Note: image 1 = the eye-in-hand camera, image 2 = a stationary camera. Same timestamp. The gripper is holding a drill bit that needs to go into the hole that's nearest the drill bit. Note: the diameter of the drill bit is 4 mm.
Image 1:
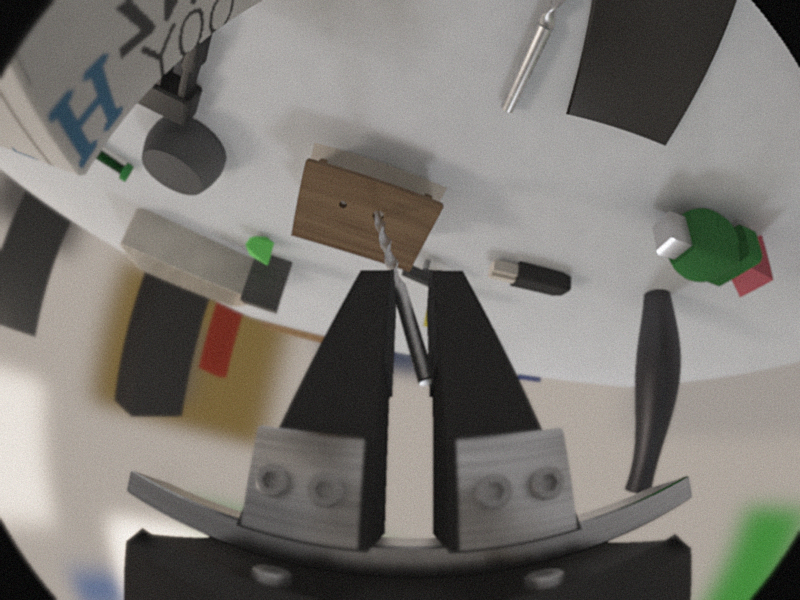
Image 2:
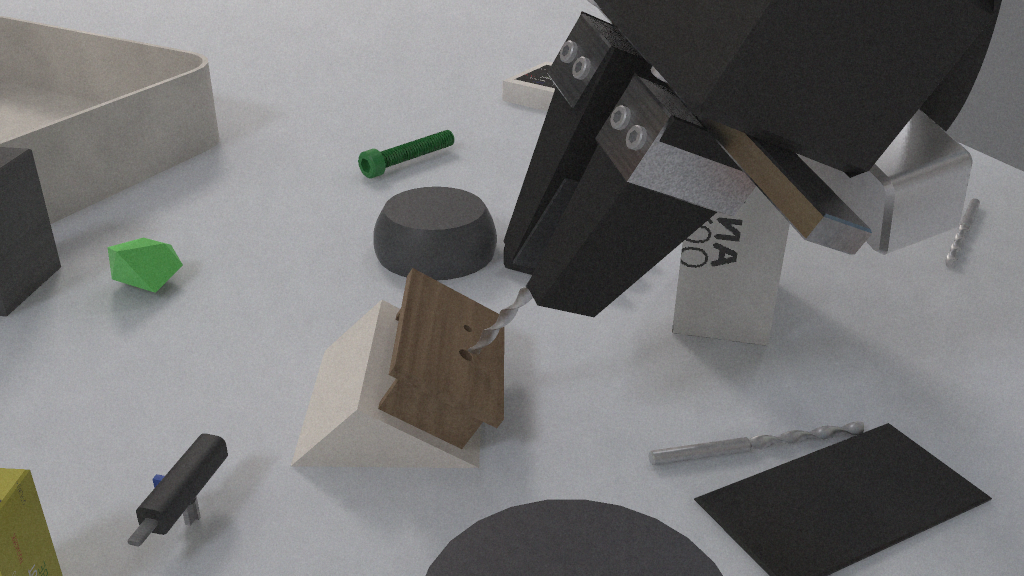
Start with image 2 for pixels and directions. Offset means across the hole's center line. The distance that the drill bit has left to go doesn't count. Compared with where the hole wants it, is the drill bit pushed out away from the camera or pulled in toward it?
Pushed out
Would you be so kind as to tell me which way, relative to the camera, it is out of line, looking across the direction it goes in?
Away from the camera
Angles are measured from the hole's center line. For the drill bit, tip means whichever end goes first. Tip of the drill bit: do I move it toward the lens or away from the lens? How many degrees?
Toward the lens, 14.6°
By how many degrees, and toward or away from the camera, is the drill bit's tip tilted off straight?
14.6 degrees, away from the camera.
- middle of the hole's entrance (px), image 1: (378, 216)
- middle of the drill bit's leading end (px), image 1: (377, 215)
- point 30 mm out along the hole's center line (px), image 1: (368, 264)
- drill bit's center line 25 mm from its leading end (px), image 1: (390, 259)
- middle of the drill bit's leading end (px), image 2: (473, 351)
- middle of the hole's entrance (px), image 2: (466, 355)
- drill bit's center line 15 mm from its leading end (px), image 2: (500, 322)
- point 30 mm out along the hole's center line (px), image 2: (523, 276)
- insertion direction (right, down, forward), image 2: [-0.53, 0.73, 0.42]
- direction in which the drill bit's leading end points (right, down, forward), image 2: [-0.51, 0.58, 0.64]
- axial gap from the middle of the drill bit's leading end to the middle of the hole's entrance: 1.9 mm
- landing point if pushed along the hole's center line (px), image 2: (470, 356)
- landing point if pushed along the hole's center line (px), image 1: (378, 212)
